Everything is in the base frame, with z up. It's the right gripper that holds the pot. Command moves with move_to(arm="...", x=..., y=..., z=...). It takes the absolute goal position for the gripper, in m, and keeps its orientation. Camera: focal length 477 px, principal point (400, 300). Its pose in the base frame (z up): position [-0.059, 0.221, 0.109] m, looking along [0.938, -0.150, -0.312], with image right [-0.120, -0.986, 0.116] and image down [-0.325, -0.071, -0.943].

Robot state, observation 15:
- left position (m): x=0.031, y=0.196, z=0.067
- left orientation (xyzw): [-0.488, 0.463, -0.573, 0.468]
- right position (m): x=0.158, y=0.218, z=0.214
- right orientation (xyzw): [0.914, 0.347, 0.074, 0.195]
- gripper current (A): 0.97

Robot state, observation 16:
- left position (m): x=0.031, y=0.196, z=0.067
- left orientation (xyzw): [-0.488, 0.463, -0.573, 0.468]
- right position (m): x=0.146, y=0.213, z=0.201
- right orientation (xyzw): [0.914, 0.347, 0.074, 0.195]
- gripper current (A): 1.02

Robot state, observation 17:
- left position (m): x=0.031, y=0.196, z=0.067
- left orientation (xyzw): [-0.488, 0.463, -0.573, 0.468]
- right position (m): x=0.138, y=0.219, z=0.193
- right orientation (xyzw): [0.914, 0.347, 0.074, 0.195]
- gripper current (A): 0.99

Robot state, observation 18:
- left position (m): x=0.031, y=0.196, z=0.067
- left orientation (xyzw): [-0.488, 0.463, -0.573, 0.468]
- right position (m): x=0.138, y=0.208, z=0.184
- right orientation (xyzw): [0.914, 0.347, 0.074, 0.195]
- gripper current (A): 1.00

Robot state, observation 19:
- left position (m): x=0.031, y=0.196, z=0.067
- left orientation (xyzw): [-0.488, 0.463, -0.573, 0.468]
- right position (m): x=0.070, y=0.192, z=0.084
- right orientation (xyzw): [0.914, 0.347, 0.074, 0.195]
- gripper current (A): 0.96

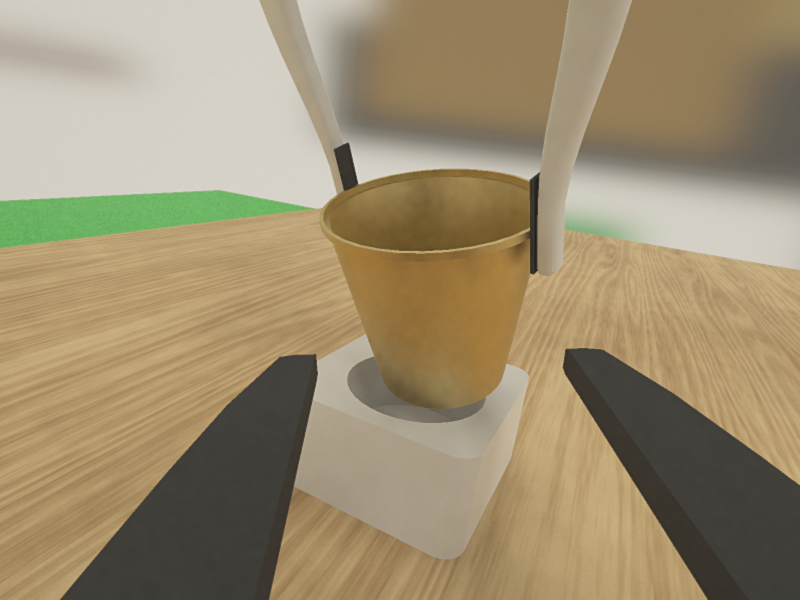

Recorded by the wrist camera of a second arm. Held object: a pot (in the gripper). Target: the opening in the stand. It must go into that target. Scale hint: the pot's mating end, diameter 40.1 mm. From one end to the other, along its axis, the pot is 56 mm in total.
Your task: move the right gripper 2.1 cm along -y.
move_to(arm="right", x=0.070, y=0.171, z=0.084)
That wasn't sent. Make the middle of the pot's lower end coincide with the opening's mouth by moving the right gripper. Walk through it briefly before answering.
Now at x=0.070, y=0.192, z=0.084
Move by x=0.002, y=0.007, z=-0.008
x: 0.070 + 0.002 = 0.072
y: 0.192 + 0.007 = 0.199
z: 0.084 - 0.008 = 0.076
=> move_to(arm="right", x=0.072, y=0.199, z=0.076)
